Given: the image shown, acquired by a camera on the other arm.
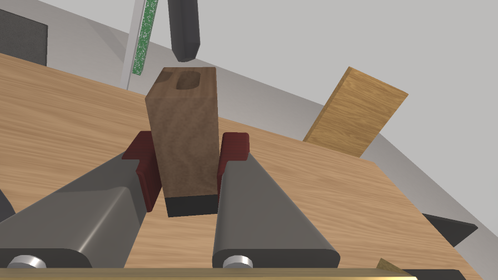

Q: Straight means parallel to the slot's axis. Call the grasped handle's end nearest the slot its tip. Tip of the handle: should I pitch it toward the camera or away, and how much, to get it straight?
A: Away, 22.0°
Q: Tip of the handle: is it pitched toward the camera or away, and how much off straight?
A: Toward, 22.0°
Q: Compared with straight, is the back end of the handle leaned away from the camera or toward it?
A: Away from the camera
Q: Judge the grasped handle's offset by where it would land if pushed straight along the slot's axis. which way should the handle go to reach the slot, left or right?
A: left
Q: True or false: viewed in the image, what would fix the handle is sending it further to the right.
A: False
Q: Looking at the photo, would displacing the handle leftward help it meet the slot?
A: Yes
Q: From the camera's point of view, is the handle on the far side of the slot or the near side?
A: The far side
